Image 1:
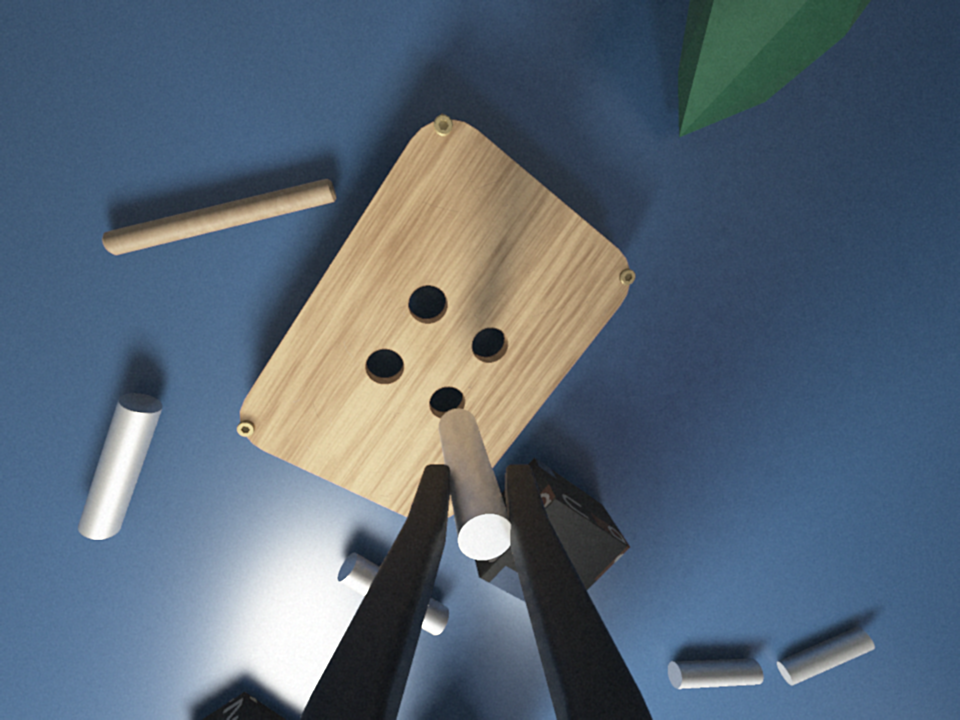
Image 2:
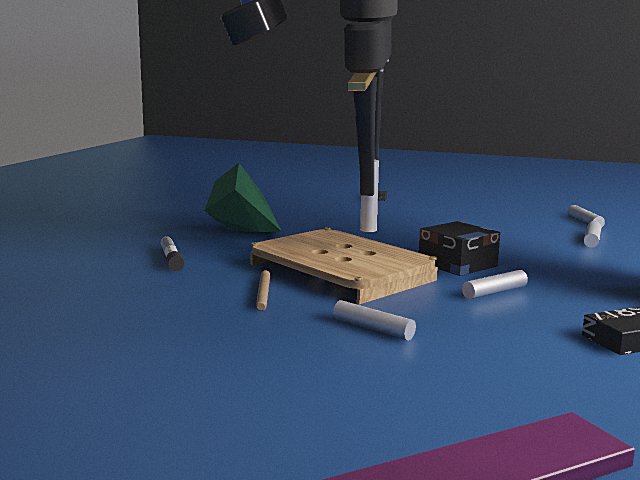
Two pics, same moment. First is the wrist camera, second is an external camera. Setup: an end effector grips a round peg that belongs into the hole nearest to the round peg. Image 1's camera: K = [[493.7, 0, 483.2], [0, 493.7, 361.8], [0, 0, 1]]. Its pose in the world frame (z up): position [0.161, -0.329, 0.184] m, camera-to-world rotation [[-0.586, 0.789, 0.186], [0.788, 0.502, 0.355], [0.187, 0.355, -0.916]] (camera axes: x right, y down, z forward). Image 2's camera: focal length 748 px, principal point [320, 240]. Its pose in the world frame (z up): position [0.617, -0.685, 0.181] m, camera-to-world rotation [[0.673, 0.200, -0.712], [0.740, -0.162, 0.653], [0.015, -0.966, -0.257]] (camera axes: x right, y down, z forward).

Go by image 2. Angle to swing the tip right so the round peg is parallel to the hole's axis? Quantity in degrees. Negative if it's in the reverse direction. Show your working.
Tip at [368, 229]
20 mm back along its center line: [369, 205]
If it were straight, that would be at [369, 205]
The difference has a component of 0.1 px left
At about 1.27 px/mm, that's 0.1 / 1.27 = 0.1 mm
Its rear end leans asin(0.1 / 20) = 0° that way
Final answer: 0
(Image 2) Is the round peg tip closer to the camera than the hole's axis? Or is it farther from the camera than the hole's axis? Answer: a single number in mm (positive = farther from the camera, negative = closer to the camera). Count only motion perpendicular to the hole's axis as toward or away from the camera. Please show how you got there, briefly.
Image 2: tip at [368, 229], hole at [367, 253]
Image 1: tip at [457, 426], hole at [447, 403]
Let g be the gap along the axis, d the offset away from image 2's camera, and s the offset to the right in image 2
s ≈ 0.0 mm
In image 2 it looks 18.5 mm out along the axis: 0.96 g + 0.27 d = 18.5
In image 1 it looks 1.3 mm across the axis (right is positive): 1.0 d - 0.09 s = 1.3
Solving: g = 18.9 mm, d = 1.3 mm
Final answer: +1.3
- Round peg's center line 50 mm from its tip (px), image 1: [482, 521]
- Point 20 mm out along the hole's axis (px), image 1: [454, 428]
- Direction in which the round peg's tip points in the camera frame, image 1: [-0.17, -0.35, 0.92]
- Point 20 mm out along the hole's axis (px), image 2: [368, 228]
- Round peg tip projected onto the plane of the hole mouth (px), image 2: [367, 252]
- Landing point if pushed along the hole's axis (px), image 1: [450, 402]
